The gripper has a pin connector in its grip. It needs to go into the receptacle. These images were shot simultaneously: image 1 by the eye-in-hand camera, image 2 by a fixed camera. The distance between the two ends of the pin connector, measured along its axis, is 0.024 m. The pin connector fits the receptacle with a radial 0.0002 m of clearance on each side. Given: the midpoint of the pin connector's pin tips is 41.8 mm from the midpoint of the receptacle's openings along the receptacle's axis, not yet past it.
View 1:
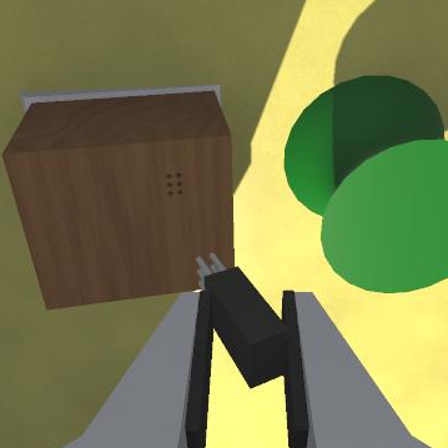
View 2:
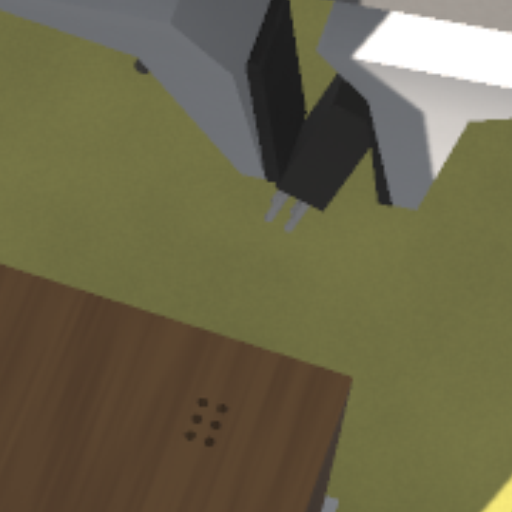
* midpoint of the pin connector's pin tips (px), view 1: (206, 268)
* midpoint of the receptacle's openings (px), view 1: (174, 184)
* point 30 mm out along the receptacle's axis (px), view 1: (182, 256)
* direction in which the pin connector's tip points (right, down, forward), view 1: [-0.43, -0.36, 0.83]
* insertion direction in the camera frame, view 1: [-0.18, -0.48, 0.86]
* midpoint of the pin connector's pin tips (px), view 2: (284, 207)
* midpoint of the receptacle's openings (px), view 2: (206, 421)
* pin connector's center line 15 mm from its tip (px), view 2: (335, 136)
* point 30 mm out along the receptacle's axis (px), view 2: (226, 293)
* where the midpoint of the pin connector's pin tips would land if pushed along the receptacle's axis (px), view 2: (251, 392)
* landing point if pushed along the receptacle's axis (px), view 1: (188, 162)

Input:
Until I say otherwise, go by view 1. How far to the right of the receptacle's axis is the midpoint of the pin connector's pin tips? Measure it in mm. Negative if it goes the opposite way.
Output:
4.2

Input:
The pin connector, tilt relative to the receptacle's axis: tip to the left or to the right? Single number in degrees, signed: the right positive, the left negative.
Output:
-15

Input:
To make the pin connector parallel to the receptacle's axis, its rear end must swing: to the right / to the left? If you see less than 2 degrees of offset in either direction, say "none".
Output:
left

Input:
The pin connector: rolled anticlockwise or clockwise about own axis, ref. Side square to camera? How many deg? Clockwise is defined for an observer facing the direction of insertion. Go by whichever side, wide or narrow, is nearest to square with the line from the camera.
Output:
24 degrees clockwise

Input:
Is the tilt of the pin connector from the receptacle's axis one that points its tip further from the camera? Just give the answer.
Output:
yes

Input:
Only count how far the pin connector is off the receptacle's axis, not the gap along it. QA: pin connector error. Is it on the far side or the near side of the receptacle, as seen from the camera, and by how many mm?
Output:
Near side, 5.8 mm

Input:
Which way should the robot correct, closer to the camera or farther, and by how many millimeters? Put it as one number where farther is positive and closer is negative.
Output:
+5.8 mm

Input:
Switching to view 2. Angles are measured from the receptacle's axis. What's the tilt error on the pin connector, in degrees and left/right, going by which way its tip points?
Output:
16° left

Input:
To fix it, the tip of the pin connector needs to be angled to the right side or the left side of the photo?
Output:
It needs to be angled to the right side.
